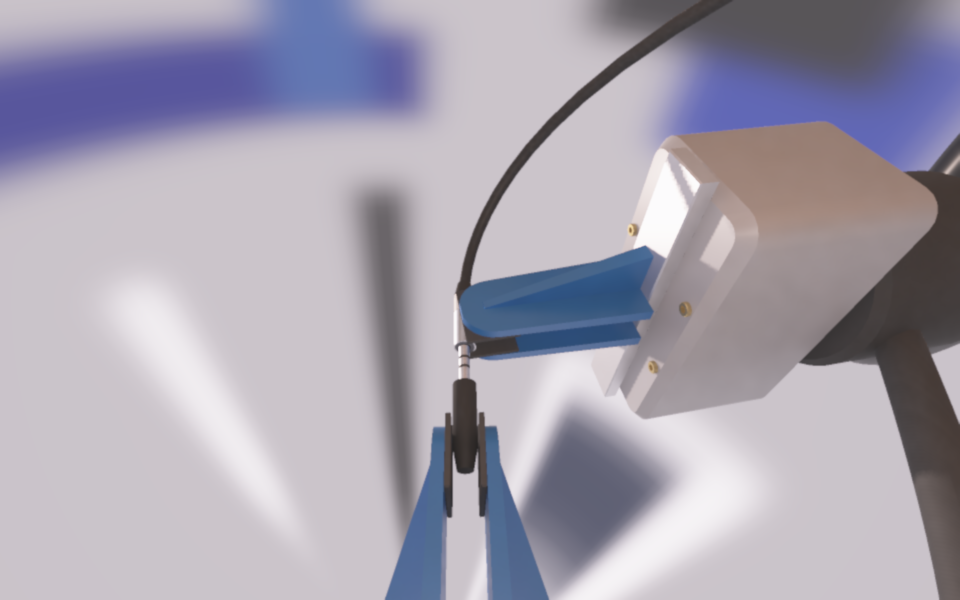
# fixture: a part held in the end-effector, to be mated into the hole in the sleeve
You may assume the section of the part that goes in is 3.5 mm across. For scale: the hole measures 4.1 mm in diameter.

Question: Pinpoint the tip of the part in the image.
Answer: (464, 346)

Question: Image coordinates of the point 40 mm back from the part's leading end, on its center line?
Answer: (465, 469)

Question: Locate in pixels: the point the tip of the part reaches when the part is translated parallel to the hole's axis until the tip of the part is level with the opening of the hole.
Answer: (464, 332)

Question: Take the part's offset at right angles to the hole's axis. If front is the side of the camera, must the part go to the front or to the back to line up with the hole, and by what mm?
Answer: To the back, 8 mm.

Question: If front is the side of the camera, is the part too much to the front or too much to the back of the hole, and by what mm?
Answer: Too much to the front, 8 mm.

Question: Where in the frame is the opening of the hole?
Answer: (464, 347)

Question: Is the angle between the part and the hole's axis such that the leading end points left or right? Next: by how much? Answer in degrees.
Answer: 0°

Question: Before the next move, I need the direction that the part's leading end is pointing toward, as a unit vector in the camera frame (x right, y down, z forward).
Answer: [-0.02, -0.75, 0.66]

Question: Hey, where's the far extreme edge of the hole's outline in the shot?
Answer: (464, 350)

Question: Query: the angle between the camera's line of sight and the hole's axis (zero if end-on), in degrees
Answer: 54°
